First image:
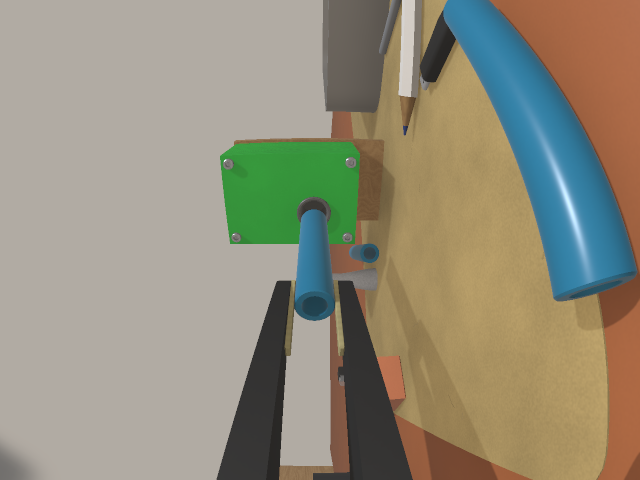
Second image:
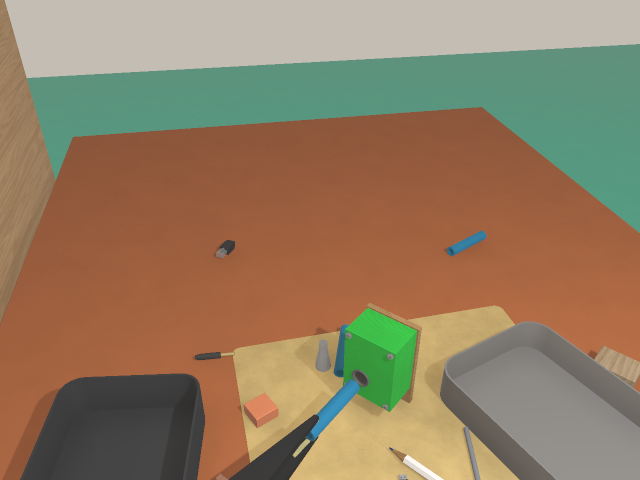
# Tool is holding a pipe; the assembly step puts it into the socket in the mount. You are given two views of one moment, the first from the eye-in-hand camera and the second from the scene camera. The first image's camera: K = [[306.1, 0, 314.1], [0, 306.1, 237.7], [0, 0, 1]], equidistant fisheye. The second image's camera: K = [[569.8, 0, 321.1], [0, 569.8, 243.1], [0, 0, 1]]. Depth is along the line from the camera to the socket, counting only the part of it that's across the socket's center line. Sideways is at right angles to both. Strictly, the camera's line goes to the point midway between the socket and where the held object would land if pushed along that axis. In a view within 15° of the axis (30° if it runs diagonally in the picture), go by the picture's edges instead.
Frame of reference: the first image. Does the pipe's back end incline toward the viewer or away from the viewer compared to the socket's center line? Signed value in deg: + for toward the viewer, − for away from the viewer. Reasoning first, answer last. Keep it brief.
Tip at (313, 221)
50 mm back along its center line: (314, 264)
If it were straight, that would be at (313, 264)
The difference has a component of 0.2 px toward the viewer
At about 1.8 px/mm, that's 0.2 / 1.8 = 0.1 mm
Its back end leans asin(0.1 / 50) = 0° that way
Answer: 0
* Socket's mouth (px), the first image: (313, 213)
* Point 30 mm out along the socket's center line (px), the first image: (313, 234)
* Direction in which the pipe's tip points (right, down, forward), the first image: [-0.01, -0.46, 0.89]
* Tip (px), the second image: (353, 385)
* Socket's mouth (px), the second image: (360, 378)
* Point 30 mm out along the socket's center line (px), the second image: (344, 395)
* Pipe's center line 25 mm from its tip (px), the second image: (340, 399)
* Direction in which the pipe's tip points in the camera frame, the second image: [0.60, -0.44, 0.66]
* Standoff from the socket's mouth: 12.7 mm
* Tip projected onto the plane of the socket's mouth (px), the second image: (360, 378)
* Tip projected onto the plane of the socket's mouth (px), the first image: (313, 213)
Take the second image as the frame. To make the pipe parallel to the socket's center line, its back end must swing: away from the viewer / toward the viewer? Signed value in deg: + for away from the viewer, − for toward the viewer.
0
